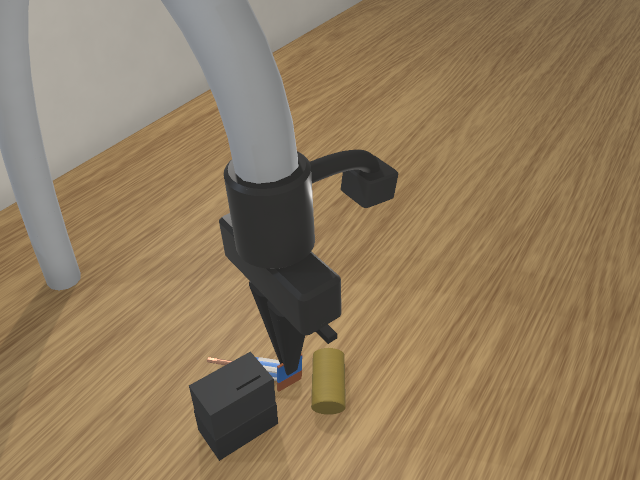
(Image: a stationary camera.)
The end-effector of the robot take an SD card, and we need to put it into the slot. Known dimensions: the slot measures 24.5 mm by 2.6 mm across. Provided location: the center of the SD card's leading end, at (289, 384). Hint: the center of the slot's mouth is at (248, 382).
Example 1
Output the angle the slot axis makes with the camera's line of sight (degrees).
38°
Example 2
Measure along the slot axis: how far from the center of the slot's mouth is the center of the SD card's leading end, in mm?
12.8 mm
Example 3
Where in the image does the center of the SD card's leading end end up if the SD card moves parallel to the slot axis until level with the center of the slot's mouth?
(290, 393)
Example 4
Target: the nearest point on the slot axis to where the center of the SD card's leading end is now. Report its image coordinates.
(247, 373)
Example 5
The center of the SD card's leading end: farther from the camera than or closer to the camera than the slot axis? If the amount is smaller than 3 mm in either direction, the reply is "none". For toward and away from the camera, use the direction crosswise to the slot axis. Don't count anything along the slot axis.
closer
